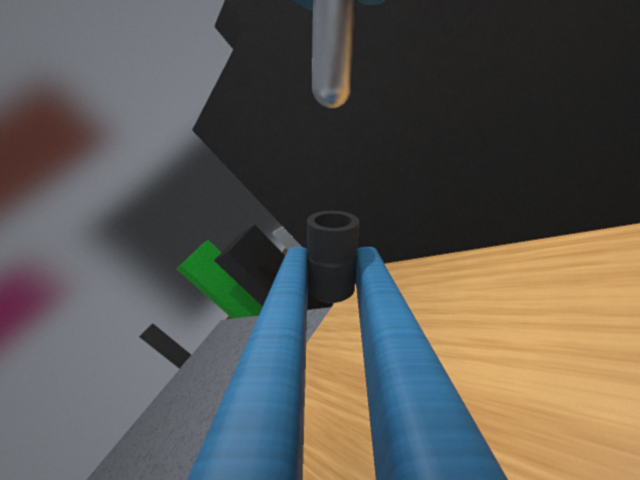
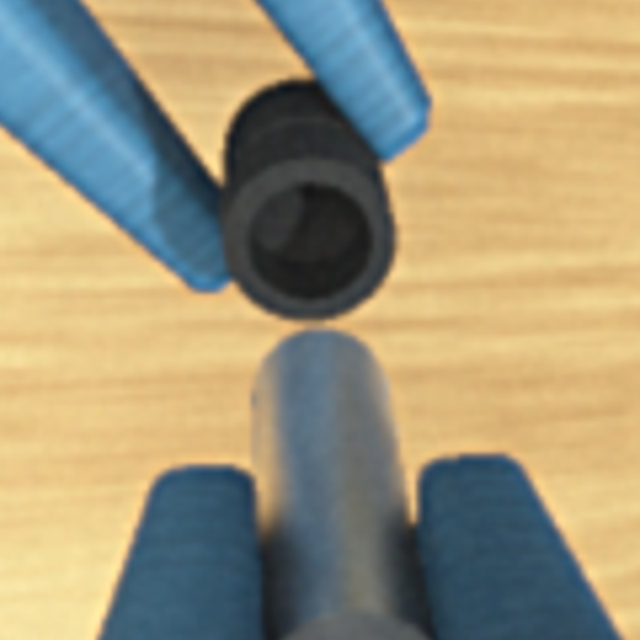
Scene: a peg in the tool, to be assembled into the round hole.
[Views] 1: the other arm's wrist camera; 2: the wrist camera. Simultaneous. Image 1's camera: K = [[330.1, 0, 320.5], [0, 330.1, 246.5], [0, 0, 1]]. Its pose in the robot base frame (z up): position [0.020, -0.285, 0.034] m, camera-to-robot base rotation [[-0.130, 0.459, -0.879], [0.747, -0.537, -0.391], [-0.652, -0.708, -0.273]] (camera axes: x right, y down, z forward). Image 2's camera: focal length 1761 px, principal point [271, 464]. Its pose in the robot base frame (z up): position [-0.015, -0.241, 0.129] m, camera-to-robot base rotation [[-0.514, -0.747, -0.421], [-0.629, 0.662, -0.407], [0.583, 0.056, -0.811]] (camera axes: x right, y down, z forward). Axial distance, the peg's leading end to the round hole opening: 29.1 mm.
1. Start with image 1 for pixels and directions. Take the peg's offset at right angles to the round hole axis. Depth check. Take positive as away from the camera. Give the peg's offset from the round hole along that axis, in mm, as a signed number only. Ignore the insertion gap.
-3
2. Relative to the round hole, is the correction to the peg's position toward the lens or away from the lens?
Away from the lens
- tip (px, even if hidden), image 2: [316, 364]
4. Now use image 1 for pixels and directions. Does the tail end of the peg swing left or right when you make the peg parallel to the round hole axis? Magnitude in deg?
1° left
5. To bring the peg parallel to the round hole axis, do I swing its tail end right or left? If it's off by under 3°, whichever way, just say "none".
none
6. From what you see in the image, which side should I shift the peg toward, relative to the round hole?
The right
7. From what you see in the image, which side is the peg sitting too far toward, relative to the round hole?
The left
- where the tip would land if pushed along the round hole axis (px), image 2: [300, 211]
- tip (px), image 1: [331, 107]
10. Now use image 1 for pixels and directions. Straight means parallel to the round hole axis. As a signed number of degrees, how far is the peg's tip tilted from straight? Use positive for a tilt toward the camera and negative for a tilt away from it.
+3°
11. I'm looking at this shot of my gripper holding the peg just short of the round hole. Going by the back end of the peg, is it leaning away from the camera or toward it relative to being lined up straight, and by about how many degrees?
Away from the camera, 3°
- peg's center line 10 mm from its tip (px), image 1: [333, 57]
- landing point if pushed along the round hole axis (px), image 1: [329, 224]
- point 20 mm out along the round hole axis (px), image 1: [334, 146]
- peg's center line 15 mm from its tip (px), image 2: [330, 482]
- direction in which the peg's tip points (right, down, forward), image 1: [-0.03, 0.91, 0.42]
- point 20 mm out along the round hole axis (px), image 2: [321, 344]
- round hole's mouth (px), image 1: [332, 220]
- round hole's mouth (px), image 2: [309, 242]
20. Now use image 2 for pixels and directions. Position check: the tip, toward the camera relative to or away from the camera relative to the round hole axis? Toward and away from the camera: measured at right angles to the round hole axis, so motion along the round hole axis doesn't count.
toward
